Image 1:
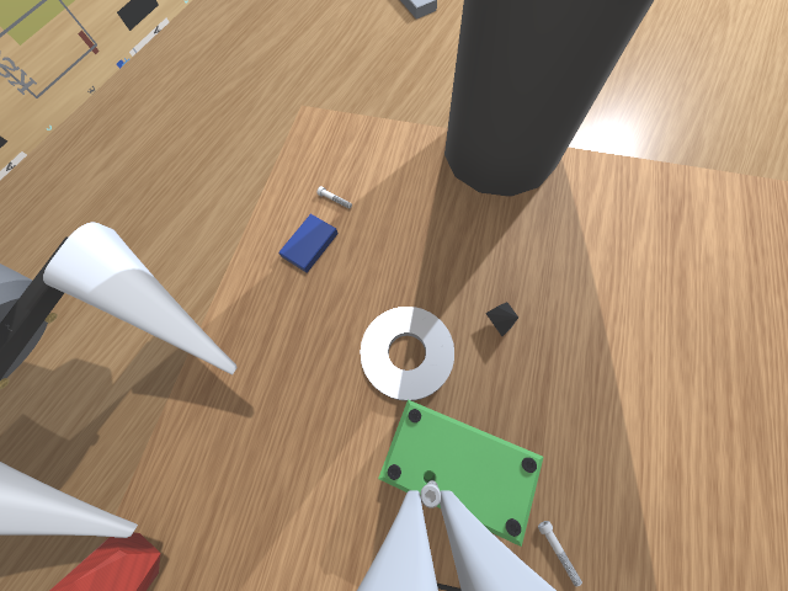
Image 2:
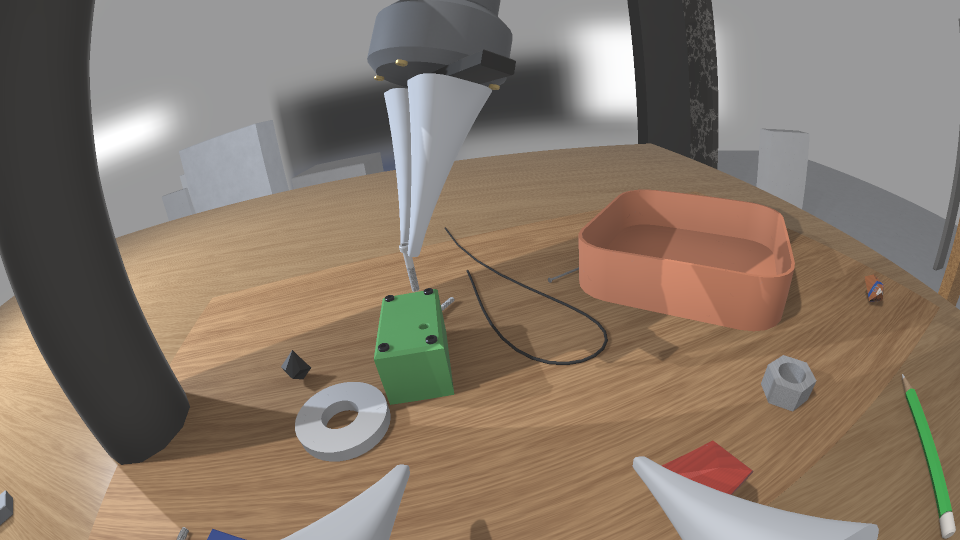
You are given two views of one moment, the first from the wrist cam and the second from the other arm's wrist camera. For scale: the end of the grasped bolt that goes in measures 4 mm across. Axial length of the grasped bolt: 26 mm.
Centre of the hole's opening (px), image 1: [429, 478]
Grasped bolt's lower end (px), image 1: [432, 486]
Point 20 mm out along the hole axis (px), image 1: [432, 485]
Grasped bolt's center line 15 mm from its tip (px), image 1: [431, 491]
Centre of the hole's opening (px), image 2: [424, 326]
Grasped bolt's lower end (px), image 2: [415, 289]
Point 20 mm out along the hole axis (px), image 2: [416, 293]
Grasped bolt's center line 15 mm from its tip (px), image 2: [409, 263]
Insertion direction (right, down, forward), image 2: [0.12, 0.89, 0.44]
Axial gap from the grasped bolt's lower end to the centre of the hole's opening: 22.1 mm
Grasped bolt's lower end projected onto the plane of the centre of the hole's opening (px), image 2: [424, 326]
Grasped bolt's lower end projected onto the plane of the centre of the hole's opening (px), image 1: [429, 478]

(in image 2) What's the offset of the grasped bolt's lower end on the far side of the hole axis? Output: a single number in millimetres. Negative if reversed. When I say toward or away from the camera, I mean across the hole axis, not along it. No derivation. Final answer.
0.0

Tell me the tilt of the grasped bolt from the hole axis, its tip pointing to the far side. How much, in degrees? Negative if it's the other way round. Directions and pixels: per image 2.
5

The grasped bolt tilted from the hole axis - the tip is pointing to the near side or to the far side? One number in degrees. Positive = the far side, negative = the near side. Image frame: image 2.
5
